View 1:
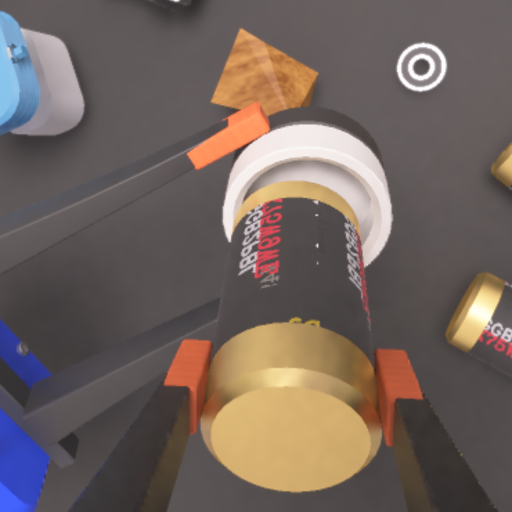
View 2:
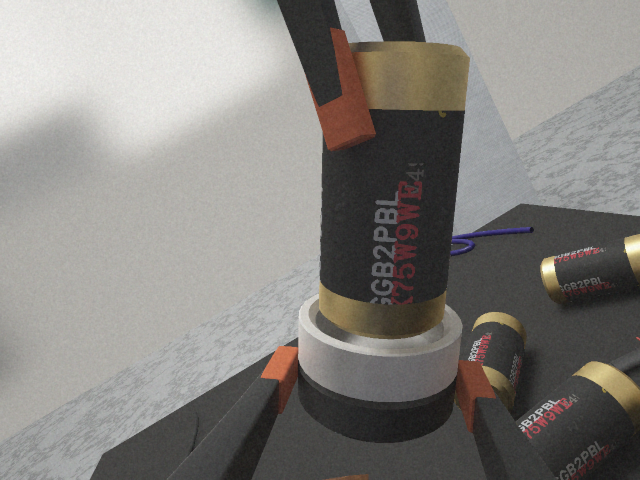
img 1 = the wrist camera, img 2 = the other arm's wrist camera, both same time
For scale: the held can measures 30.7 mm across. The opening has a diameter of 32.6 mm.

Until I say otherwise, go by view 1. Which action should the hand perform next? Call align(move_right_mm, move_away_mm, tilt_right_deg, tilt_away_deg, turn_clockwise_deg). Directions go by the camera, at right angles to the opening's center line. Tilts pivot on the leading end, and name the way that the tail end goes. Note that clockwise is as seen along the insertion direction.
align(2.5, -1.6, 0, 0, 0)
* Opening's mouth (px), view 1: (306, 221)
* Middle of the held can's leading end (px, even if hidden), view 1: (295, 230)
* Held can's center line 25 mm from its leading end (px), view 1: (293, 297)
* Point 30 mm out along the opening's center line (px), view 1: (305, 303)
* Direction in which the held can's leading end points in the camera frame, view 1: [0.09, -0.52, 0.85]
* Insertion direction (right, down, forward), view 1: [0.09, -0.52, 0.85]
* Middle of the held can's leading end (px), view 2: (380, 313)
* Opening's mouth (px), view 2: (379, 314)
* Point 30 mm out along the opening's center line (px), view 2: (386, 198)
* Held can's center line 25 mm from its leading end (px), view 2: (386, 216)
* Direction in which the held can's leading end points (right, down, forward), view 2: [-0.02, 0.96, 0.28]
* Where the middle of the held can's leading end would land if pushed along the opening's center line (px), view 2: (379, 319)
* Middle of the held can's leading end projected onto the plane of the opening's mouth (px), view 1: (295, 226)

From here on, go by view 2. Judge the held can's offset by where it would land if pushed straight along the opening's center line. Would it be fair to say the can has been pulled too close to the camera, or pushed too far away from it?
pulled

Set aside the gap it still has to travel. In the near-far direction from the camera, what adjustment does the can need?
Move it farther from the camera.
